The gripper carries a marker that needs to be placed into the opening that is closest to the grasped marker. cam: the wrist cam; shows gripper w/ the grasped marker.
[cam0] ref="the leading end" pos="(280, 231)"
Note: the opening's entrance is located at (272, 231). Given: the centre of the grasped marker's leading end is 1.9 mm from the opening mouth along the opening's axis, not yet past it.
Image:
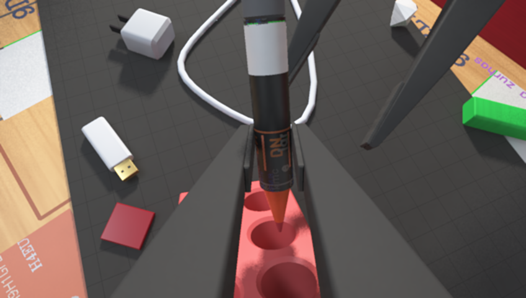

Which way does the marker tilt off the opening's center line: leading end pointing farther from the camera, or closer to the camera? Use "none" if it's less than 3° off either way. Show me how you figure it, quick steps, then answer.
If it were straight, the marker would be seen about 52° from end-on
It's seen about 52° from end-on
Its back end leans 52 - 52 = 0°
=> none
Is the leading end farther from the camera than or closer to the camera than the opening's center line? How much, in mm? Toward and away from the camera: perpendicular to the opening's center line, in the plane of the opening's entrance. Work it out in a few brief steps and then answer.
Leading end at (280, 231), opening at (272, 231)
Gap along the axis ≈ 1.9 mm
Pushed straight in, it lands at (280, 234)
Its miss has a component of 3.4 px closer to the camera
Scale that way ≈ 1.3 px/mm
Offset = 3.4 / 1.3 = 2.6 mm
=> Closer, 2.6 mm
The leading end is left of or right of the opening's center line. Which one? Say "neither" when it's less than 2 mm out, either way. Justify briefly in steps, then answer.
Leading end at (280, 231), opening at (272, 231)
Gap along the axis ≈ 1.9 mm
Pushed straight in, it lands at (280, 234)
Its miss has a component of 7.0 px right
Scale that way ≈ 2.0 px/mm
Offset = 7.0 / 2.0 = 3.5 mm
=> Right
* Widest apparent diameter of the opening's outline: 46 px
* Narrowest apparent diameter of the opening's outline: 30 px
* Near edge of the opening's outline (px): (274, 247)
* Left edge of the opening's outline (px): (250, 233)
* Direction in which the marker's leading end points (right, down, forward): [0.08, 0.92, 0.38]
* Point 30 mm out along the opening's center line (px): (268, 179)
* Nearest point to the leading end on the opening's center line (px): (272, 228)
